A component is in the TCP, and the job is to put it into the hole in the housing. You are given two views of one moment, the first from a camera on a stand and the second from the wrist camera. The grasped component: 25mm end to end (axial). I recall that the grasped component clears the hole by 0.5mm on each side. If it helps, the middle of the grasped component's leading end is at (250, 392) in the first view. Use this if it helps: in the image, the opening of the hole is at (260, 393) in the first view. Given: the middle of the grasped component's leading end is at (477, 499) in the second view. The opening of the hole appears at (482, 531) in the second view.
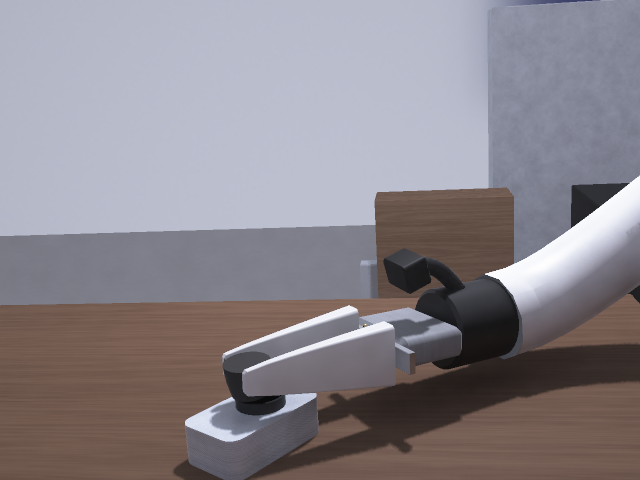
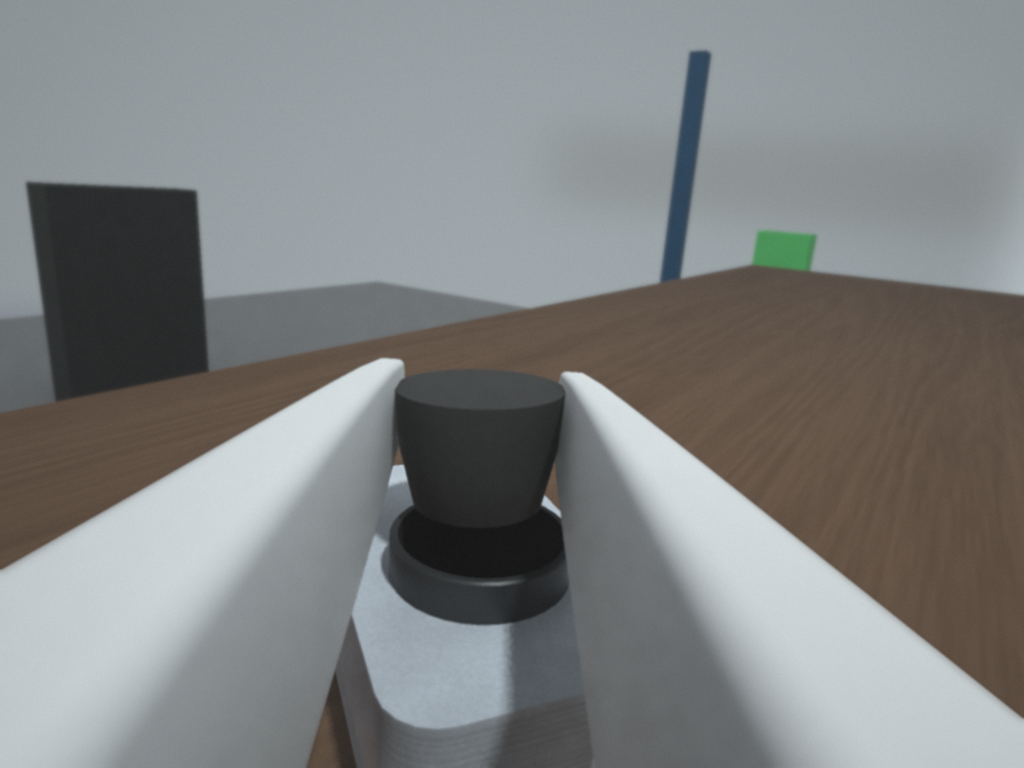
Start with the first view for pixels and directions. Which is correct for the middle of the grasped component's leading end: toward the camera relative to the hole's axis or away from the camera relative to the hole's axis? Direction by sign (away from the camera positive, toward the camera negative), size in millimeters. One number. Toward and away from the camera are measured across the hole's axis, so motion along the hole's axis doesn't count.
-4.3

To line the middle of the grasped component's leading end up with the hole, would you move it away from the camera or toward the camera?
Away
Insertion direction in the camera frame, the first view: [0.06, 0.97, 0.22]

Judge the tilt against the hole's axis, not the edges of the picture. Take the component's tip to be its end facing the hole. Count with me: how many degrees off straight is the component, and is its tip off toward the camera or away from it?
3 degrees, away from the camera.

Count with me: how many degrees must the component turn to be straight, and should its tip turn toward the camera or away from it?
3 degrees, toward the camera.
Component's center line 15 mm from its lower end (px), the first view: (248, 374)
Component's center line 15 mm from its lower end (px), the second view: (479, 434)
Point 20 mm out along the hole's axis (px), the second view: (487, 441)
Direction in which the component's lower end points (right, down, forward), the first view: [0.09, 0.96, 0.27]

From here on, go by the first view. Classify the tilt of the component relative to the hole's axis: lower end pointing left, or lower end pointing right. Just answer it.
Right

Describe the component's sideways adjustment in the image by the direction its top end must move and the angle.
Right, 2°
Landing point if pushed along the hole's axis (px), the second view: (477, 512)

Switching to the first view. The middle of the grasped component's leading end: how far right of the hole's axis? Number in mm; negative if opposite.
-7.2

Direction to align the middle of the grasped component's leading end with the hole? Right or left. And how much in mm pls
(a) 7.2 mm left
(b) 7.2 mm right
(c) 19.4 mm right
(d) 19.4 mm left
b
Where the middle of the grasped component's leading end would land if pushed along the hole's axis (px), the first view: (250, 396)

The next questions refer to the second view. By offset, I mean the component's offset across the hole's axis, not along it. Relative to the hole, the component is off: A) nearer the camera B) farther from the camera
B
